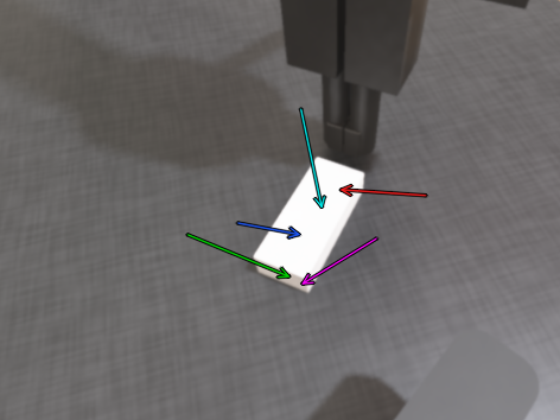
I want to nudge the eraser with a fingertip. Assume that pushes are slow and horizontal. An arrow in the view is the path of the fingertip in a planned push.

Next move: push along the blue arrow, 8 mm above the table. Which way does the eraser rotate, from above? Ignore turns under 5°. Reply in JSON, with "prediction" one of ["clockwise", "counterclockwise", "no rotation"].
{"prediction": "counterclockwise"}
